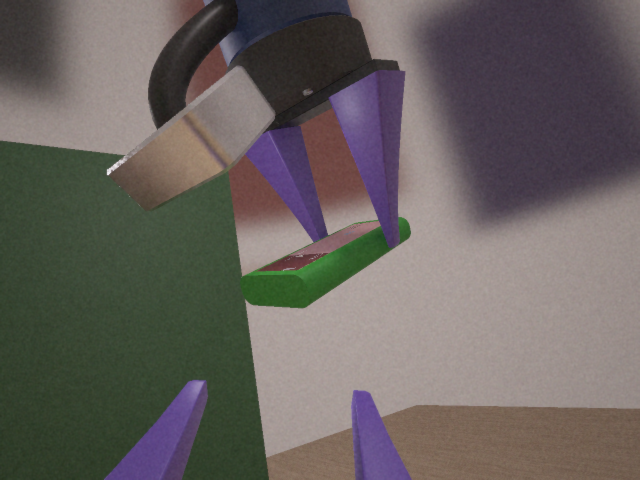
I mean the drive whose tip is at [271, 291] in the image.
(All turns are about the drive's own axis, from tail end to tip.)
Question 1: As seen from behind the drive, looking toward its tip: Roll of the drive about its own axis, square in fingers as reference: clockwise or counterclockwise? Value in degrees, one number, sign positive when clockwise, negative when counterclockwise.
-5

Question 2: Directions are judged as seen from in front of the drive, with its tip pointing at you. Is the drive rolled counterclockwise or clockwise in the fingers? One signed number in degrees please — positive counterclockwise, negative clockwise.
-5

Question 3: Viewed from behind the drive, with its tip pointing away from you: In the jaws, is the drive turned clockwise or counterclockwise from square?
counterclockwise

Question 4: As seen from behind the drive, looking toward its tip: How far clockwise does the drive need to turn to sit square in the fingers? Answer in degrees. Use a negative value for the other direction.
5
